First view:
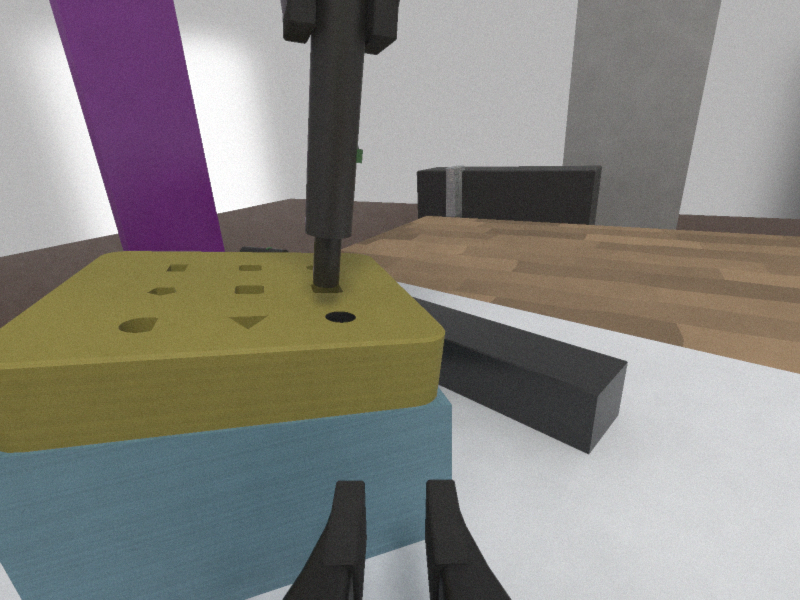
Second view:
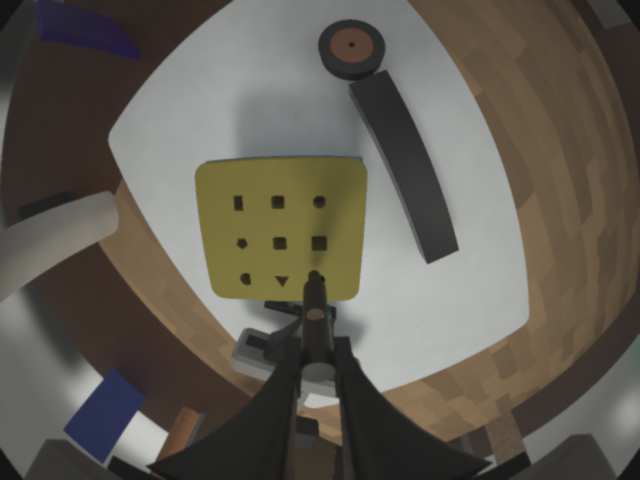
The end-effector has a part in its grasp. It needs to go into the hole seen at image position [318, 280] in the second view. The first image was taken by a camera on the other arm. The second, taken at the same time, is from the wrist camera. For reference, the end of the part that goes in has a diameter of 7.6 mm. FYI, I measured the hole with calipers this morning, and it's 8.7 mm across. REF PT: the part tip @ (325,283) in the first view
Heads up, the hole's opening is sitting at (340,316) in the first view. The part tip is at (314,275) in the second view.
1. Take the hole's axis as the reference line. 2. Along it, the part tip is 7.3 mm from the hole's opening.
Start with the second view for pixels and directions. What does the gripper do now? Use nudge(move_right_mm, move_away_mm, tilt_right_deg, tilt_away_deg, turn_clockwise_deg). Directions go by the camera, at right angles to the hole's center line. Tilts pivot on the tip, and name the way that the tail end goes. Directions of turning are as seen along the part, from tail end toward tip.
nudge(2.9, 8.2, -1, -2, 0)
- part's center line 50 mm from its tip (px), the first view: (335,95)
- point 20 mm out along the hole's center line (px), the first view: (343,247)
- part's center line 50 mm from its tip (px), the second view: (316,331)
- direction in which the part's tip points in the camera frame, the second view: [-0.04, -0.38, 0.92]
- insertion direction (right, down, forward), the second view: [-0.03, -0.35, 0.94]
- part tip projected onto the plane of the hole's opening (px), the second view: (314,269)
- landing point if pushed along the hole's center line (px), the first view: (325,307)
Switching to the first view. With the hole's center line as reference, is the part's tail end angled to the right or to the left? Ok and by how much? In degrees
right, 1 degree
